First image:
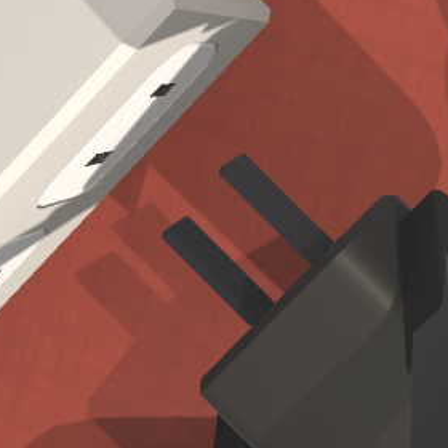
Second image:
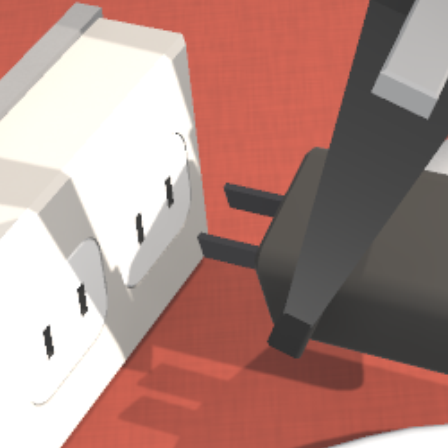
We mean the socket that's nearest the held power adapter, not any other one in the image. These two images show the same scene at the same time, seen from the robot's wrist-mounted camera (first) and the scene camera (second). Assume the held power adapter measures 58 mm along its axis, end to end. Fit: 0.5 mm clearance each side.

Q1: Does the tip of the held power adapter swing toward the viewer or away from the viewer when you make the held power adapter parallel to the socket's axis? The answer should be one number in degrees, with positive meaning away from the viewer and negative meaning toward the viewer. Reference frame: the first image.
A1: 0.0
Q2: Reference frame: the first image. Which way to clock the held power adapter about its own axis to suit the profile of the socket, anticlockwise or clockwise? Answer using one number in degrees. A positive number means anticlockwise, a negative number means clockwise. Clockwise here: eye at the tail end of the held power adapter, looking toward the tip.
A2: -15.3
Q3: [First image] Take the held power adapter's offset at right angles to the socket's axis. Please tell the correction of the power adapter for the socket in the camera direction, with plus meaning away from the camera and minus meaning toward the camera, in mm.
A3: +1.0 mm
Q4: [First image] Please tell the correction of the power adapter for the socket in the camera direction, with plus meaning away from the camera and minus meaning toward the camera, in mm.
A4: +1.0 mm
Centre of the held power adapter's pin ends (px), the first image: [201, 193]
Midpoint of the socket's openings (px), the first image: [130, 124]
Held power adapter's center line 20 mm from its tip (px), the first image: [309, 301]
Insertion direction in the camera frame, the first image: [-0.71, -0.70, 0.06]
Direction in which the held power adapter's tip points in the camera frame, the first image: [-0.71, -0.70, 0.06]
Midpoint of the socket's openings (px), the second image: [154, 210]
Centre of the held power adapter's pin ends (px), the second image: [213, 219]
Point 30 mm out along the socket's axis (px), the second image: [290, 242]
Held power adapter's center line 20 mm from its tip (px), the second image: [305, 241]
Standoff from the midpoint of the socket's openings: 13.2 mm
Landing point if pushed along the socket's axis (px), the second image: [155, 205]
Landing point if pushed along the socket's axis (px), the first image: [130, 123]
